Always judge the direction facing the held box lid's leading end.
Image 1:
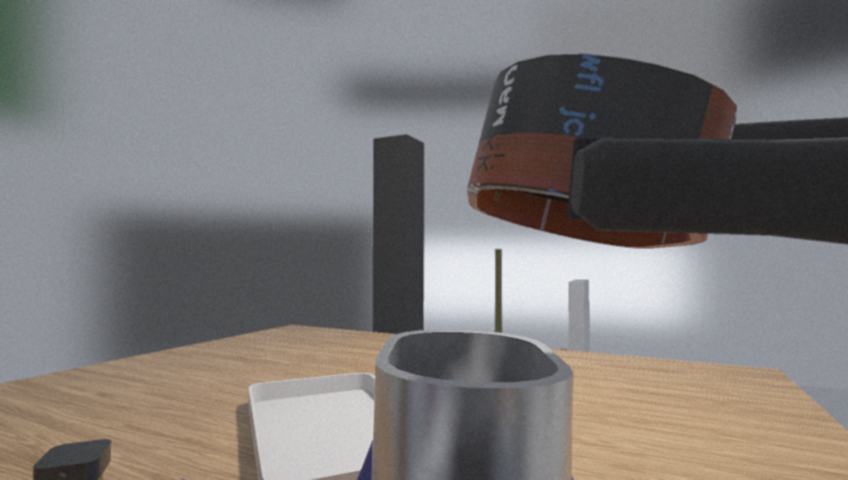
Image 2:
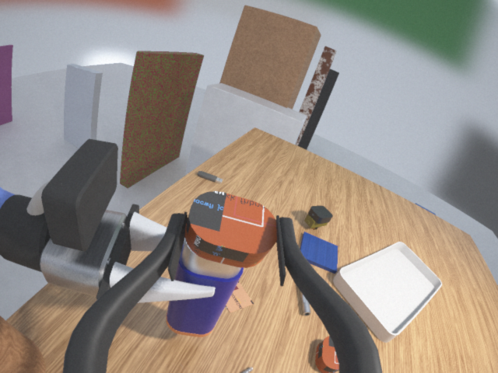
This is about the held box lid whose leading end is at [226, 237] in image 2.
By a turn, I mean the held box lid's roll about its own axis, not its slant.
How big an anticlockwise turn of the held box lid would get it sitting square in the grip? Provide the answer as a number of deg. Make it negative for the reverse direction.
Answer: -4
